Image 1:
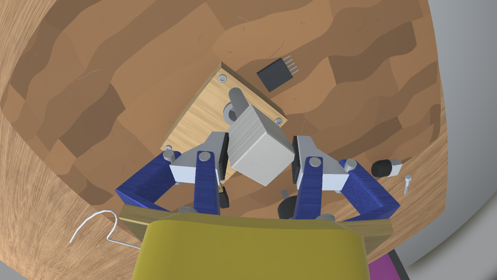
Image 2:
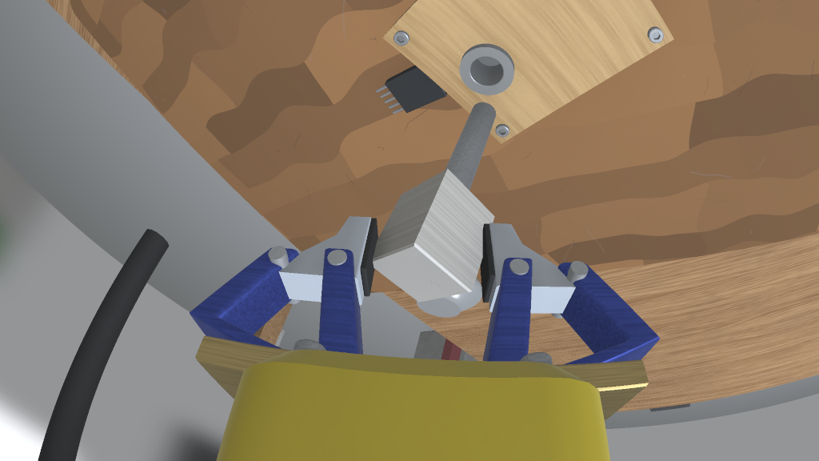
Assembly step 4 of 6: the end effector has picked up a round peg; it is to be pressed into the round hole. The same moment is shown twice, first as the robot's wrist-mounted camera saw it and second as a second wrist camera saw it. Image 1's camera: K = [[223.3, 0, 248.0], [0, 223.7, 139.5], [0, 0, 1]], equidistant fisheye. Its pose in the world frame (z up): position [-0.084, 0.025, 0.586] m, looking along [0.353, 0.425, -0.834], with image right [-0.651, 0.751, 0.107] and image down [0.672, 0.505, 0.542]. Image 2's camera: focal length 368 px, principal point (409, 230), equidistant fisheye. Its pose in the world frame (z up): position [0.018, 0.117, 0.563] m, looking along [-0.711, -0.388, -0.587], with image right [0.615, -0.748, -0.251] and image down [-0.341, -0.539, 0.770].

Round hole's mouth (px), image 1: (237, 114)
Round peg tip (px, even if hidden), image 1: (235, 93)
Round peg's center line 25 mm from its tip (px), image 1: (241, 107)
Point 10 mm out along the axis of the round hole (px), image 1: (237, 120)
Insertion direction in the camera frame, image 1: [-0.11, -0.54, 0.83]
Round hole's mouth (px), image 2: (486, 71)
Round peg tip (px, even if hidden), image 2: (484, 110)
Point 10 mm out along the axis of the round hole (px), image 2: (484, 84)
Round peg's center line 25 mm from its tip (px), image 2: (469, 148)
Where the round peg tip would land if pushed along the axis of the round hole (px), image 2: (484, 110)
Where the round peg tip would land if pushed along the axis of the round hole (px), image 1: (234, 92)
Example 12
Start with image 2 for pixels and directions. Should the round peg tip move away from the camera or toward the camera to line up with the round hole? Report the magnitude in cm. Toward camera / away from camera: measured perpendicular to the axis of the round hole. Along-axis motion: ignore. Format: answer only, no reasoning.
1.70 cm toward
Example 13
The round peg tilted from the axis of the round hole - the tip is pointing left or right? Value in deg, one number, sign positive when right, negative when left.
6.1
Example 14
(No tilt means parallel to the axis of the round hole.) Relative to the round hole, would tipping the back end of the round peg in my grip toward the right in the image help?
Yes
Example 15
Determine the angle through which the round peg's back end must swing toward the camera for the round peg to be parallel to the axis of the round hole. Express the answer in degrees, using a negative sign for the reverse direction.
0.5
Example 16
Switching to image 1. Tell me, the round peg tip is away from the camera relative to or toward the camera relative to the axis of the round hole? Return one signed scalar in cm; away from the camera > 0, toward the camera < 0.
-1.71
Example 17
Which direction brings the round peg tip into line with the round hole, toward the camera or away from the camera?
Away
